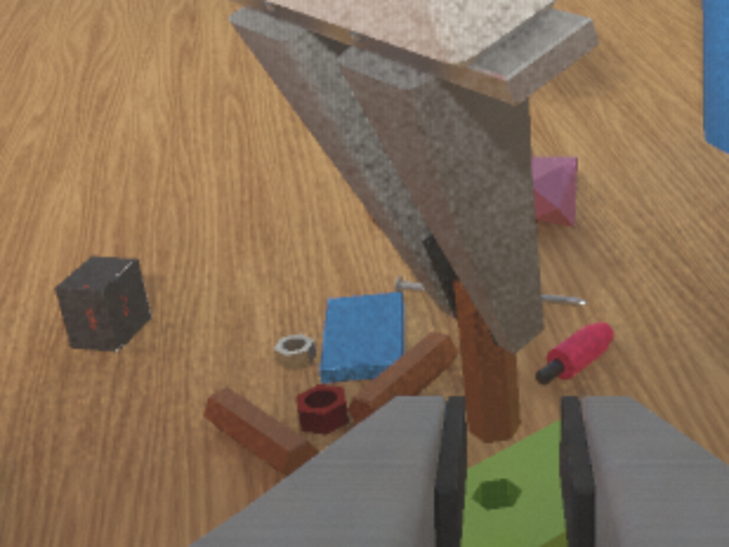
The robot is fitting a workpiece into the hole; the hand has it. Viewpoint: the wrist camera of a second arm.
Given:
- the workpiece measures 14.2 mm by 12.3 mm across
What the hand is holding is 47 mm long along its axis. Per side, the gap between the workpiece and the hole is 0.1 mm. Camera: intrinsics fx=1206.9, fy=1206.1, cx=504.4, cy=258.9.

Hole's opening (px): (497, 494)
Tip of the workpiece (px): (495, 430)
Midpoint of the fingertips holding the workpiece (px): (492, 322)
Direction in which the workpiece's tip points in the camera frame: [0.07, 0.89, 0.46]
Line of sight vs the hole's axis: 52°

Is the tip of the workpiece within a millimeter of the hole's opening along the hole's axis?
No
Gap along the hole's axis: 22 mm
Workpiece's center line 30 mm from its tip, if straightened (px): (486, 333)
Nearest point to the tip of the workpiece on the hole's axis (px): (491, 428)
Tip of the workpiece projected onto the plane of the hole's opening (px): (500, 496)

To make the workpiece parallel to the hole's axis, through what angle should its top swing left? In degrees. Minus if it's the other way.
0

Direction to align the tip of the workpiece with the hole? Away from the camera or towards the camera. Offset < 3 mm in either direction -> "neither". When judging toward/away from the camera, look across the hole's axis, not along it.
neither

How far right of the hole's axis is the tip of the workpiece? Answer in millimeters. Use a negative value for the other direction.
1

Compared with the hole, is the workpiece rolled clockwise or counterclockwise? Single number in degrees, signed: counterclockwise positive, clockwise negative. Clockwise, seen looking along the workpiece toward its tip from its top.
0
